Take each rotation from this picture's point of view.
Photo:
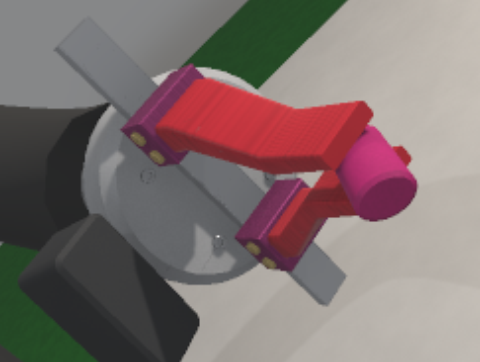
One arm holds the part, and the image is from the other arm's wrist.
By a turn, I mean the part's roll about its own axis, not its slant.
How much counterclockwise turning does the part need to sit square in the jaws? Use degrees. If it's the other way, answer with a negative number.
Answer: +11
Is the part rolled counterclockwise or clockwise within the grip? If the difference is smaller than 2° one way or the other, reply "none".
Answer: Clockwise
